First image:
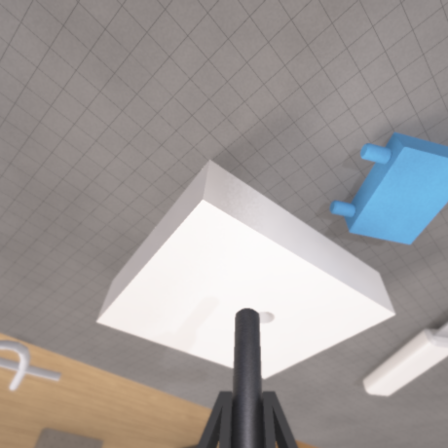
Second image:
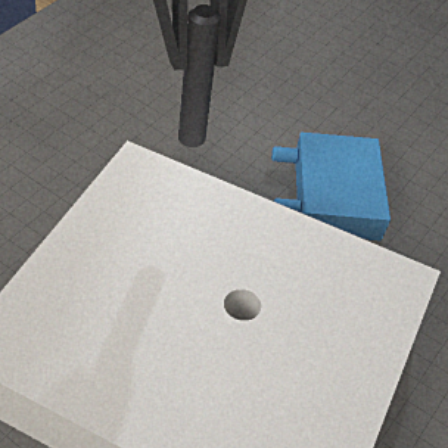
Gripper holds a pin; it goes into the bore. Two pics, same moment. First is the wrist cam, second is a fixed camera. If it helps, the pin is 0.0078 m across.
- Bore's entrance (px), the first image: [263, 317]
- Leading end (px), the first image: [247, 312]
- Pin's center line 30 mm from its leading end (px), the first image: [247, 418]
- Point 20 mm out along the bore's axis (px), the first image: [265, 360]
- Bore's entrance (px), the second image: [242, 304]
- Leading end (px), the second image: [191, 140]
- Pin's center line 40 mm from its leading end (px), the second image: [204, 18]
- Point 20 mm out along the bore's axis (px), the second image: [252, 260]
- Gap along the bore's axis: 23.5 mm
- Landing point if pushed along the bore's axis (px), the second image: [185, 197]
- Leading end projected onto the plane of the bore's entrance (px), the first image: [247, 257]
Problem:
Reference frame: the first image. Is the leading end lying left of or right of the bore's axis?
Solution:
Left
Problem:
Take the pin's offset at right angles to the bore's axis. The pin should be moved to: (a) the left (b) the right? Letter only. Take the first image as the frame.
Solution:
b
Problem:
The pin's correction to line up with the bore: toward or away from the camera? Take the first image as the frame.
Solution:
Away
